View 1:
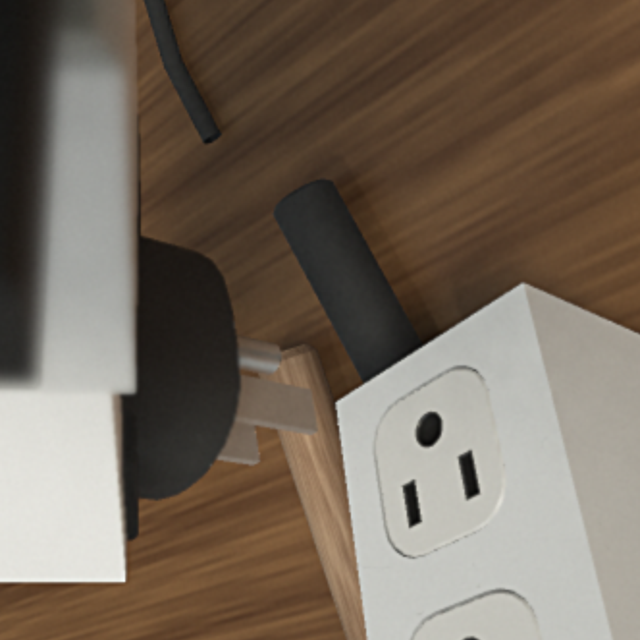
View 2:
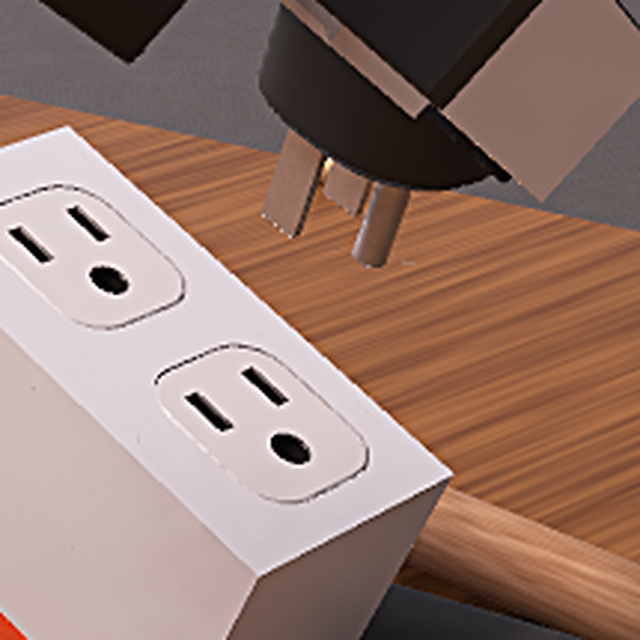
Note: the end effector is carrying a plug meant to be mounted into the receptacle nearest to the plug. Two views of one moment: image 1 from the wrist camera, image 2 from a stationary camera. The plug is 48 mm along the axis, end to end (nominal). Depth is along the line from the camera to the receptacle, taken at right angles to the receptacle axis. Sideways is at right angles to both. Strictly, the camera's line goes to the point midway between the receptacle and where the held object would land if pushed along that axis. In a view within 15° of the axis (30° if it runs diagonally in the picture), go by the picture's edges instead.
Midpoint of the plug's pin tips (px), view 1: (278, 396)
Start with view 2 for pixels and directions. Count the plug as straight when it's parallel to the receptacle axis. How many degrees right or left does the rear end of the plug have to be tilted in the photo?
6° right.
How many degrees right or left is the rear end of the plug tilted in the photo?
6° left.
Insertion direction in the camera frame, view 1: [0.83, 0.27, 0.48]
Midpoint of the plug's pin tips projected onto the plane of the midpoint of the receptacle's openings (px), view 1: (455, 452)
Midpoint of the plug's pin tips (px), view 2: (337, 236)
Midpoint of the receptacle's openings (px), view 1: (434, 461)
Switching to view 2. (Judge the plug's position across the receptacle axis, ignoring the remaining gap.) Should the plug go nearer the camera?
No
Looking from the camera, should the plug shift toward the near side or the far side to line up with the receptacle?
Far side
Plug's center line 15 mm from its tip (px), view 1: (196, 379)
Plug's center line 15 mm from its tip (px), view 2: (370, 144)
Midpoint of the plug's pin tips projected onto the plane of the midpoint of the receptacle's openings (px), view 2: (239, 429)
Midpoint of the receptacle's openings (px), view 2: (262, 421)
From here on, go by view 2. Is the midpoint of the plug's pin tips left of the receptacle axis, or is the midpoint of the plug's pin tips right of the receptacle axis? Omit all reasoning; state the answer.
Left
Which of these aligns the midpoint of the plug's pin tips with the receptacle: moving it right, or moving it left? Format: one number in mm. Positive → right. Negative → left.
2.4
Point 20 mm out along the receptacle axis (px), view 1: (343, 432)
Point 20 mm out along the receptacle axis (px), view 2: (314, 320)
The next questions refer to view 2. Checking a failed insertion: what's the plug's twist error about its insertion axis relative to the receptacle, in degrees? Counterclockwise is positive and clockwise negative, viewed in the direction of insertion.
-3°
